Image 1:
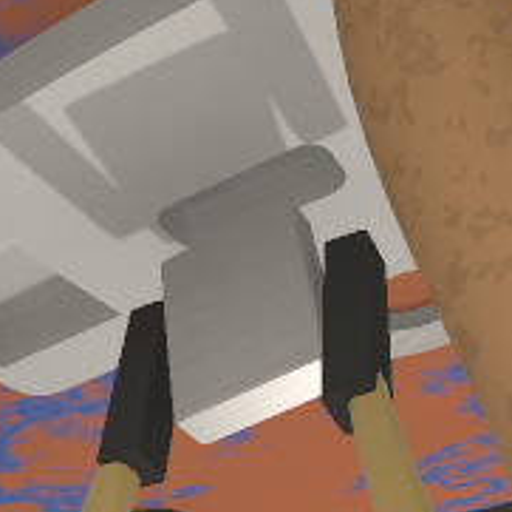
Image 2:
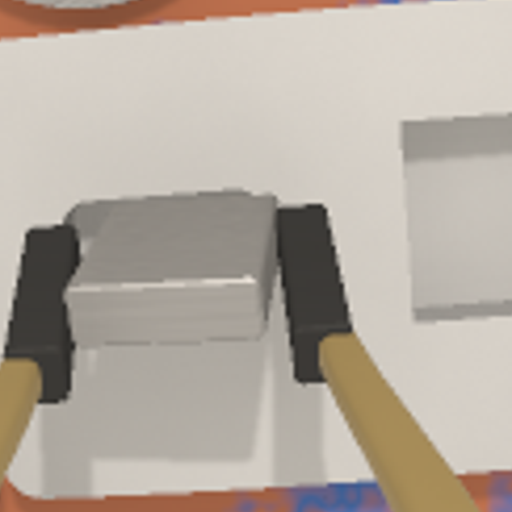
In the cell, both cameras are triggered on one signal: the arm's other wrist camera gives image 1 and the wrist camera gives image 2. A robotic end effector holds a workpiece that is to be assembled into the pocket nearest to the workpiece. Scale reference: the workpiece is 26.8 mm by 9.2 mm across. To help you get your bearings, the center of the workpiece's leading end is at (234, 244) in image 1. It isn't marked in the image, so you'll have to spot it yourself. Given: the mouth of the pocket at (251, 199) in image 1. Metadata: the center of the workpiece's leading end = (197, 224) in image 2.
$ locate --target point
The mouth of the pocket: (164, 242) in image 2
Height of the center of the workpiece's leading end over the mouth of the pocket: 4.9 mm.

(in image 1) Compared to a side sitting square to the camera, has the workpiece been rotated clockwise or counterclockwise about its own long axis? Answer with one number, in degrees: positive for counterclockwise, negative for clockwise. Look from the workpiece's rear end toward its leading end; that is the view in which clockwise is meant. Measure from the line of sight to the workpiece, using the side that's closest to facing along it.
+23.9
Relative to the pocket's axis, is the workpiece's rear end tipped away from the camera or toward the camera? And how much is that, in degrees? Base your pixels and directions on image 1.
toward, 11.6 degrees
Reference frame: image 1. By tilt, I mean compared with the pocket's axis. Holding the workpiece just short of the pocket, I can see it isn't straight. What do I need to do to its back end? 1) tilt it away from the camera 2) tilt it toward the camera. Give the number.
1
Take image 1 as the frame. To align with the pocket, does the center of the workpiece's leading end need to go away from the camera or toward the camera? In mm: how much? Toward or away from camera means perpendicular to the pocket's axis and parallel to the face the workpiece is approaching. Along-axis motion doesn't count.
toward, 5.4 mm
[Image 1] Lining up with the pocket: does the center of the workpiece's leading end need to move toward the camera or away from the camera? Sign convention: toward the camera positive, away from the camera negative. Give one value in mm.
+5.4
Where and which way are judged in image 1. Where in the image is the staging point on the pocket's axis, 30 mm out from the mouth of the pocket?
(280, 352)
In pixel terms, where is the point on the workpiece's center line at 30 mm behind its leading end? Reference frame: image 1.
(257, 380)
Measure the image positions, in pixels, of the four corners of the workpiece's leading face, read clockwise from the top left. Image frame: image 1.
(161, 262), (287, 197), (309, 225), (186, 287)
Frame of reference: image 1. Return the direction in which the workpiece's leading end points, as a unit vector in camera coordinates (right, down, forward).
[-0.14, -0.78, 0.61]
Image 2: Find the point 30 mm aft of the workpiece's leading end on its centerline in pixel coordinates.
(168, 301)
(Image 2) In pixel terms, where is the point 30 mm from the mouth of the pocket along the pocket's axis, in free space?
(142, 280)
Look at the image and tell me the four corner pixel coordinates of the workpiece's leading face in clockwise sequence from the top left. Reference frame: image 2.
(114, 206), (275, 195), (280, 243), (120, 252)
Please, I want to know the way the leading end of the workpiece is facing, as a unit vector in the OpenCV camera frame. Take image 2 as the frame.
[0.17, -0.35, 0.92]
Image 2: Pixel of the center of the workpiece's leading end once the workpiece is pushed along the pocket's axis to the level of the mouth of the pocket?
(199, 219)
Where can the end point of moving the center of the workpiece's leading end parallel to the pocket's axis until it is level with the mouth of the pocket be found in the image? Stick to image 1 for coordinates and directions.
(230, 221)
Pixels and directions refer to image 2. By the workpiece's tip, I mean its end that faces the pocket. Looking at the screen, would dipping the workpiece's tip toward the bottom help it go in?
Yes
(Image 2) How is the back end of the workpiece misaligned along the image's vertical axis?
Tilted down
